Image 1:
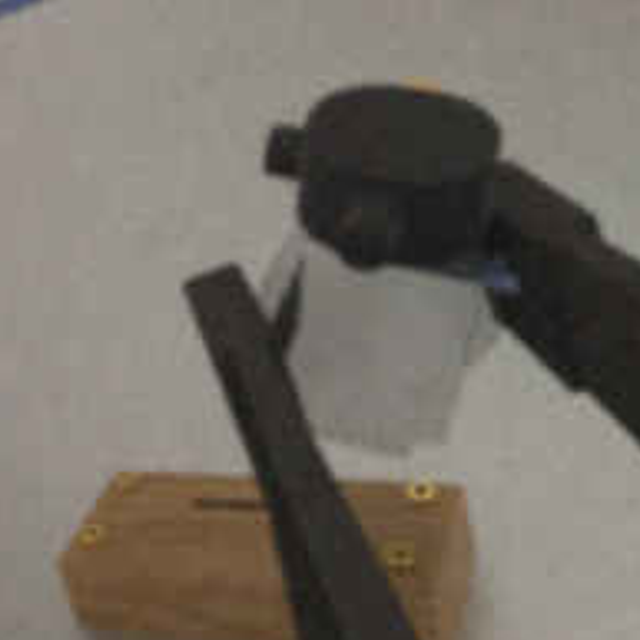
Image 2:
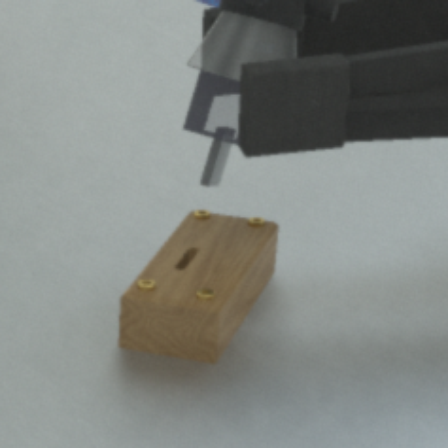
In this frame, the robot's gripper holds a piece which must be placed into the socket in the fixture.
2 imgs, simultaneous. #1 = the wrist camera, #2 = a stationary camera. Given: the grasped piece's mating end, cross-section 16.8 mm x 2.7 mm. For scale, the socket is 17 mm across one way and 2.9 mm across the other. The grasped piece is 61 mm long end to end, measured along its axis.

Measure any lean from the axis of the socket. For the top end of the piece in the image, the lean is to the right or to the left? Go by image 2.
right
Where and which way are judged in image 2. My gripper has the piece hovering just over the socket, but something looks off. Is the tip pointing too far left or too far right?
Too far left.
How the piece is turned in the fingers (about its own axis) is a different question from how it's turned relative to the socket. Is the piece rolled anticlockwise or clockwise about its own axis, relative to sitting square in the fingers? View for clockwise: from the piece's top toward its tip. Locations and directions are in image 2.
Clockwise
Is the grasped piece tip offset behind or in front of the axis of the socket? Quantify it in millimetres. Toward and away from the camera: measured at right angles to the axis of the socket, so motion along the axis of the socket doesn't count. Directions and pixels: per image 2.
23.7 mm behind
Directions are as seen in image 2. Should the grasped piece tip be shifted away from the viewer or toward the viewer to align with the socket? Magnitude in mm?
23.7 mm toward
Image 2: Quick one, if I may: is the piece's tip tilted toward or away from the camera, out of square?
Toward
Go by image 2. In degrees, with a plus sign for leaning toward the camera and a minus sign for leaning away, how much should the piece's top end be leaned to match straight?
+15°
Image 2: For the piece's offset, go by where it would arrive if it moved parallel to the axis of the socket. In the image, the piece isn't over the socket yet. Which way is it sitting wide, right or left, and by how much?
Right, 4.9 mm
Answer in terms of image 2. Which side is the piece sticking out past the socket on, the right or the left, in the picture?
right
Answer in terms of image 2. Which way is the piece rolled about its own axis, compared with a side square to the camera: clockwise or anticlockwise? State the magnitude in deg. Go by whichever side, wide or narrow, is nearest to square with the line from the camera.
12° clockwise
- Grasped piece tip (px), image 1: [359, 443]
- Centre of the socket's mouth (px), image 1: [237, 504]
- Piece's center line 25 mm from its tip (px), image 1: [374, 330]
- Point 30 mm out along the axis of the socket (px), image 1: [196, 359]
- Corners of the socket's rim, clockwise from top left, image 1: [196, 497], [284, 501], [279, 511], [191, 507]
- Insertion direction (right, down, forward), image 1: [0.28, 0.89, 0.37]
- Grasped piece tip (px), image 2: [209, 185]
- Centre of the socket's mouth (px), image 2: [186, 258]
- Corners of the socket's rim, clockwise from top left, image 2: [190, 246], [200, 248], [183, 269], [173, 268]
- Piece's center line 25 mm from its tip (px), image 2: [235, 99]
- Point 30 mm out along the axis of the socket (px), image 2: [193, 155]
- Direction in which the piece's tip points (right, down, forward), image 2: [-0.25, 0.93, 0.28]
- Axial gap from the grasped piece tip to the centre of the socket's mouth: 12.9 mm
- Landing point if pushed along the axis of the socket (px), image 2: [206, 227]
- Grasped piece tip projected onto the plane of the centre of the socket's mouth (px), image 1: [374, 507]
